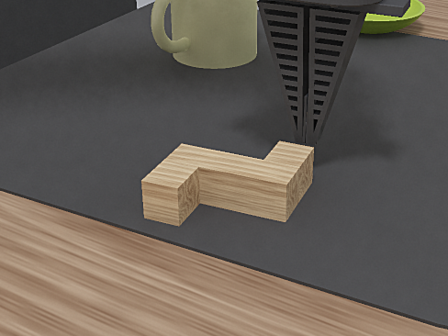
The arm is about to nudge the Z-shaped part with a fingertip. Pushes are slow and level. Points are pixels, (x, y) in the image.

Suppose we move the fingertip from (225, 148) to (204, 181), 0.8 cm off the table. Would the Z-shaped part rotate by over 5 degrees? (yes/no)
yes
